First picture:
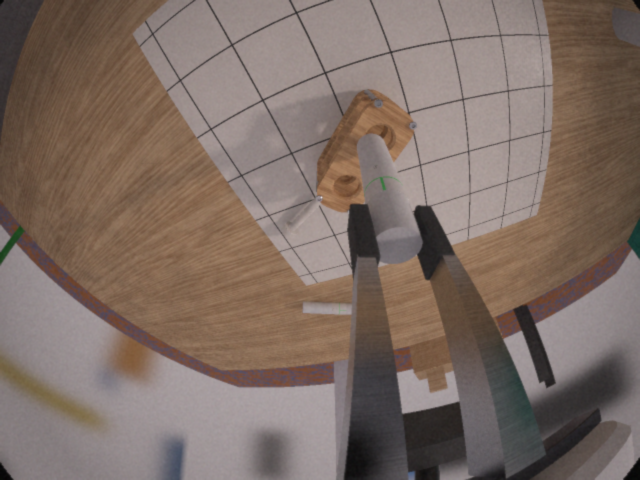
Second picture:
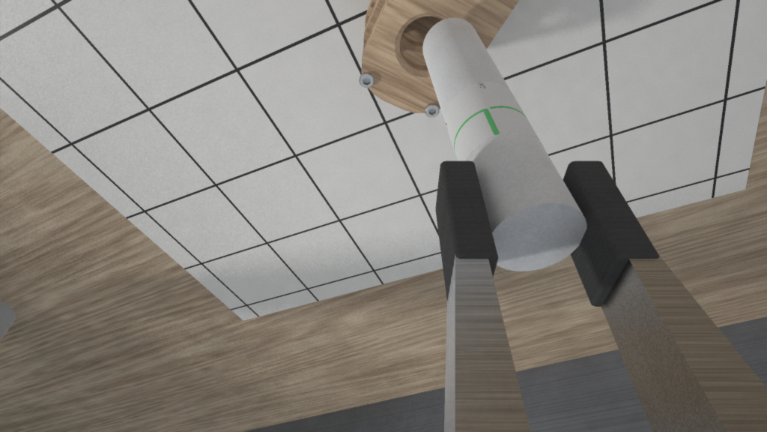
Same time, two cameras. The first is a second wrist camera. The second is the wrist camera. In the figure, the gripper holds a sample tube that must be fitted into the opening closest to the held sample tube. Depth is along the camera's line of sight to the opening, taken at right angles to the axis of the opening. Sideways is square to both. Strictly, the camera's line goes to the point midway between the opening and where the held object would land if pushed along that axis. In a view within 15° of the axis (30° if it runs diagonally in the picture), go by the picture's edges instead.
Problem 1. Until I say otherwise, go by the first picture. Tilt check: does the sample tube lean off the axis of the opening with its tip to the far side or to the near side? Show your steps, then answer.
If it were straight, the sample tube would be seen about 25° from end-on
It's seen about 23° from end-on
Its back end leans 25 - 23 = 2° to the near side, so its tip points to the far side
=> Far side

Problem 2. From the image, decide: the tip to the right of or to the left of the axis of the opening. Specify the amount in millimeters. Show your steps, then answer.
Tip at (371, 146), opening at (379, 139)
Gap along the axis ≈ 7.0 mm
Pushed straight in, it lands at (369, 142)
Its miss has a component of 10.9 px left
Scale that way ≈ 1.35 px/mm
Offset = 10.9 / 1.35 = 8.1 mm
=> 8.1 mm left

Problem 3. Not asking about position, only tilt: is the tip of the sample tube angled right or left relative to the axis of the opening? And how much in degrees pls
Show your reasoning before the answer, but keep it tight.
Tip at (371, 146)
50 mm back along its center line: (381, 182)
If it were straight, that would be at (387, 183)
The difference has a component of 5.4 px left
At about 1.85 px/mm, that's 5.4 / 1.85 = 2.9 mm
Its back end leans asin(2.9 / 50) = 3° that way, so its tip points right
=> 3 deg right
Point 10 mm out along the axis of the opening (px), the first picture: (382, 144)
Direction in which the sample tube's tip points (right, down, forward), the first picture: [0.07, -0.68, 0.73]
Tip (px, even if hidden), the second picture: (449, 45)
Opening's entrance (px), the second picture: (427, 46)
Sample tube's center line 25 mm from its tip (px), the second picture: (463, 76)
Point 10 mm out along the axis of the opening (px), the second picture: (429, 57)
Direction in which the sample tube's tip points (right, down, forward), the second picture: [-0.07, -0.69, 0.72]
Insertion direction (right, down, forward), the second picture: [0.00, -0.69, 0.73]
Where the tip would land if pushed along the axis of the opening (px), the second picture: (447, 37)
